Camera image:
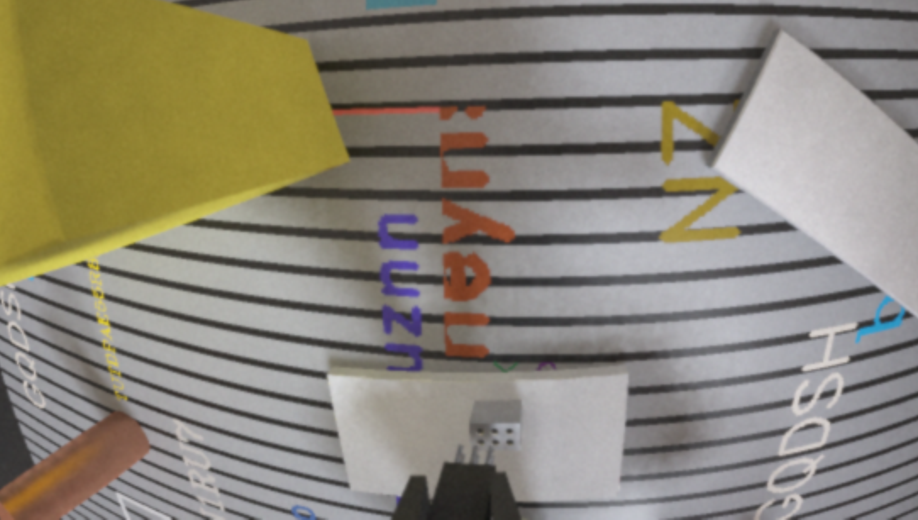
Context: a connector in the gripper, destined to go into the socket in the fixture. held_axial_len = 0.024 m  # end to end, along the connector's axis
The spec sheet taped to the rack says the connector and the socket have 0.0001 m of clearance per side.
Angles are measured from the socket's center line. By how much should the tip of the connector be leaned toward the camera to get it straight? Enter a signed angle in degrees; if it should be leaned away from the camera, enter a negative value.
-11°

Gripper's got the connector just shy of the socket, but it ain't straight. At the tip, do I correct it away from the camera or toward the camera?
Away

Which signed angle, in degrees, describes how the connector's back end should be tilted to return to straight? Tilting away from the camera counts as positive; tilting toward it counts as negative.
-11°

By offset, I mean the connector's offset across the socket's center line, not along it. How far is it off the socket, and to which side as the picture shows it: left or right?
4 mm to the left

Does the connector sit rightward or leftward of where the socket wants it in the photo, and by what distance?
Leftward, 4 mm

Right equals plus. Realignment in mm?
4 mm

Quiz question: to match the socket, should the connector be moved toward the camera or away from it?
Toward it

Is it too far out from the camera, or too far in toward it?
Too far out from the camera, 2 mm.
